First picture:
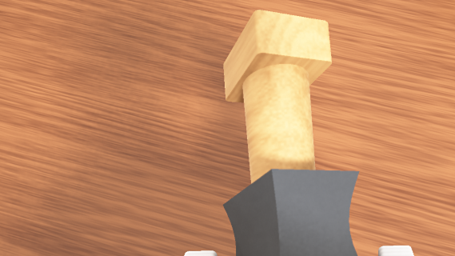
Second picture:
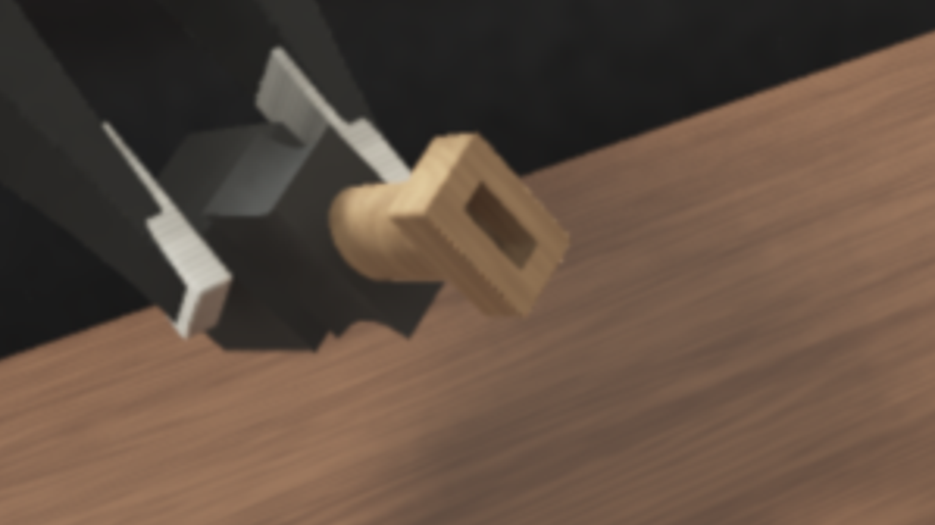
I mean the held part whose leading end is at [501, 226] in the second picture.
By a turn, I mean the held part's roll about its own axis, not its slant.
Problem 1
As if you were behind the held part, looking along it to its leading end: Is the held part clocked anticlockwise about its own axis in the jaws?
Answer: no
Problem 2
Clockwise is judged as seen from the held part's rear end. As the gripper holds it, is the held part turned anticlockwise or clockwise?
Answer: clockwise
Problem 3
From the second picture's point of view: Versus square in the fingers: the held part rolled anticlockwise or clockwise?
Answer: anticlockwise
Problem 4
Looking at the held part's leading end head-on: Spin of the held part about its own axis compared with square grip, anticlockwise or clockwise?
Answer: anticlockwise
